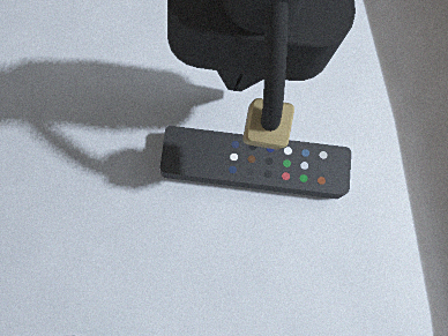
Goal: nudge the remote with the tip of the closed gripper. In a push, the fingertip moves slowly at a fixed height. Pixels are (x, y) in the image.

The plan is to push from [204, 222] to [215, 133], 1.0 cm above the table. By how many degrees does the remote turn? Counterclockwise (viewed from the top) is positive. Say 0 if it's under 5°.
-30
